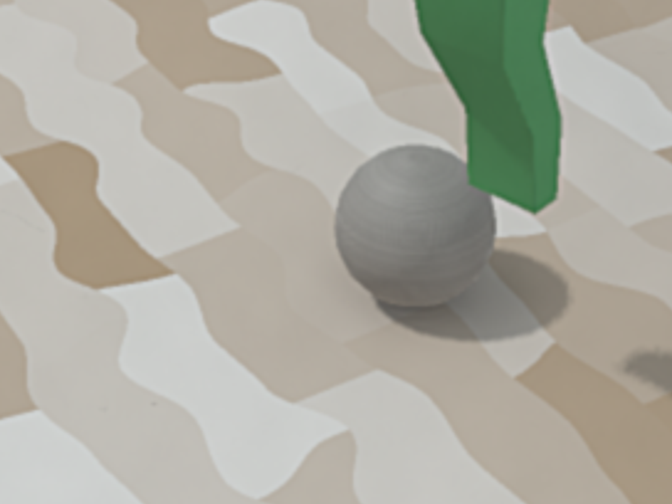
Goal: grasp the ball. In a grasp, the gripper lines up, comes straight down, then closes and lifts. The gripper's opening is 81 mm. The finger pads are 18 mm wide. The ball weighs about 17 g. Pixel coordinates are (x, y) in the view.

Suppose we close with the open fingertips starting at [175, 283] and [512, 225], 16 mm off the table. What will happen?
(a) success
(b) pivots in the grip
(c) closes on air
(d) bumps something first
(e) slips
a
